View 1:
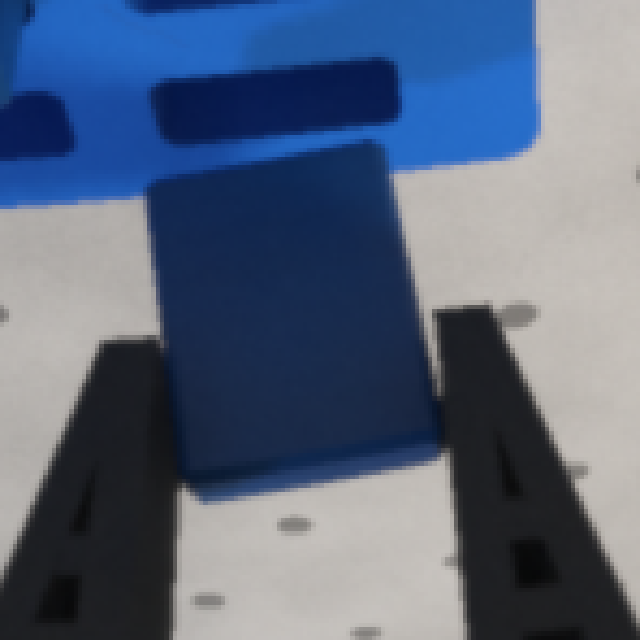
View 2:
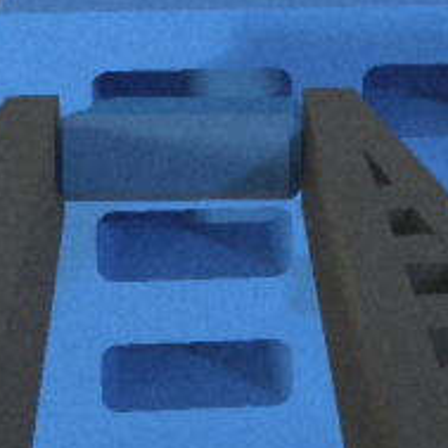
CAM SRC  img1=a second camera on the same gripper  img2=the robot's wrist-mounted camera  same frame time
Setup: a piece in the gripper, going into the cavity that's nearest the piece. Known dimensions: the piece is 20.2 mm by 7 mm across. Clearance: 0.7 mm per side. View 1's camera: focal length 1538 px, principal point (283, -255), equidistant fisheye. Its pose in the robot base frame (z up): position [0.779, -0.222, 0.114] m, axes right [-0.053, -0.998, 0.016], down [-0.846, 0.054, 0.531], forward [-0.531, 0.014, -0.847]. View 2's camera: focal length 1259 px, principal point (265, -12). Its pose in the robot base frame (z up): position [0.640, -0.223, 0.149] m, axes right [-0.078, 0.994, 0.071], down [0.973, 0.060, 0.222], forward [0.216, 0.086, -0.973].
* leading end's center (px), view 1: (266, 174)
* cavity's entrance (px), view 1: (276, 103)
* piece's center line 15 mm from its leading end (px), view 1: (293, 337)
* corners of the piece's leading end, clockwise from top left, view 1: (152, 179), (372, 138), (375, 167), (163, 206)
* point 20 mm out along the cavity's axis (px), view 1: (279, 284)
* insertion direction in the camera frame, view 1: [-0.02, -0.53, 0.85]
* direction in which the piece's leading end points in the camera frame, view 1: [-0.15, -0.71, 0.69]
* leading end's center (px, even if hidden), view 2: (203, 130)
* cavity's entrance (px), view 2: (192, 106)
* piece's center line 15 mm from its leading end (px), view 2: (189, 145)
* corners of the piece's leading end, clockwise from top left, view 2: (113, 106), (293, 105), (293, 155), (113, 156)
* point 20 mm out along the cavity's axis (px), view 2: (195, 174)
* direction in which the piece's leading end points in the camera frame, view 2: [0.04, 0.03, 1.00]
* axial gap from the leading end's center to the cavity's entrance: 8.1 mm
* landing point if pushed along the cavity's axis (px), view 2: (201, 105)
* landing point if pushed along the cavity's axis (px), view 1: (265, 104)
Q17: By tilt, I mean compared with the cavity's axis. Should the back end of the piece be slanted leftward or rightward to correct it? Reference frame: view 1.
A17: It should be slanted leftward.
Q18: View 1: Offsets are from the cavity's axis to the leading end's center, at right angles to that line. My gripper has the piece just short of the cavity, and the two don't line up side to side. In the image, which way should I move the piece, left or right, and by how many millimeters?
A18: Right, 1.0 mm
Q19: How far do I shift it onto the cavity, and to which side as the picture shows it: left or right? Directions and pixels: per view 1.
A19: 1.0 mm to the right
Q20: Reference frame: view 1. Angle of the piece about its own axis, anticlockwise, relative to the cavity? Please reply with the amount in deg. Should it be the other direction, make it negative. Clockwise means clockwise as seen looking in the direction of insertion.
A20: 0
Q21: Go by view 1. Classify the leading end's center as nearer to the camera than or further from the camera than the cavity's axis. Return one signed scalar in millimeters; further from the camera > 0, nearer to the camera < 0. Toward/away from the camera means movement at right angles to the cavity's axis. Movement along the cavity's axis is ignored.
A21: 0.2
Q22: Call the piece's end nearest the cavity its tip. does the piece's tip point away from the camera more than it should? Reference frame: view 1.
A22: no
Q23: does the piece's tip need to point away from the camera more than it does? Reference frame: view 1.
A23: yes
